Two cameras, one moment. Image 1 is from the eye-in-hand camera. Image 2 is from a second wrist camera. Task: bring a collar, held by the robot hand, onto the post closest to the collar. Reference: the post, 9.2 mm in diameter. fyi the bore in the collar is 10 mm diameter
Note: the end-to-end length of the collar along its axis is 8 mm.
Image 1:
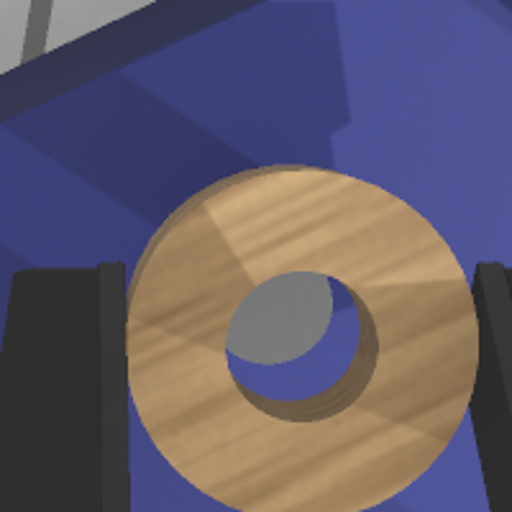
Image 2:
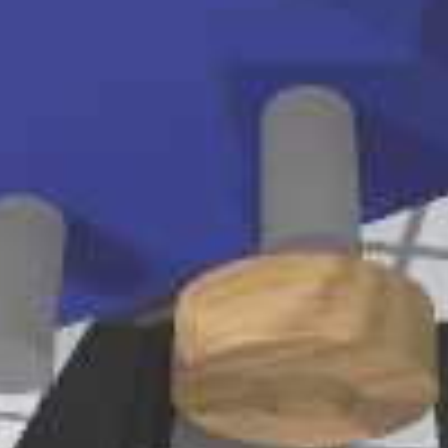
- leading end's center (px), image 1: (288, 330)
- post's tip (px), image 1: (269, 305)
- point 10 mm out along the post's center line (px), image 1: (279, 355)
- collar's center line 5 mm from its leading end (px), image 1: (296, 340)
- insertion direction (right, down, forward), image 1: [0.03, -0.28, 0.96]
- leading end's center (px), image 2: (305, 314)
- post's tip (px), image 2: (313, 265)
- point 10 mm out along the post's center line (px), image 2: (316, 350)
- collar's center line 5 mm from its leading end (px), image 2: (304, 364)
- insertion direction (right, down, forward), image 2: [-0.03, -0.64, 0.76]
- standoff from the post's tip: 5.6 mm
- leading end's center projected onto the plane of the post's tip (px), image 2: (303, 267)
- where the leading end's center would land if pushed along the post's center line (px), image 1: (281, 302)
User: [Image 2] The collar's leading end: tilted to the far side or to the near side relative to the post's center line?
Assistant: near side
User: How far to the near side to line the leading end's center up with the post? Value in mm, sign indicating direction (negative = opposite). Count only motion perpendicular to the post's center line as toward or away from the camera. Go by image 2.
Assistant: 0.2
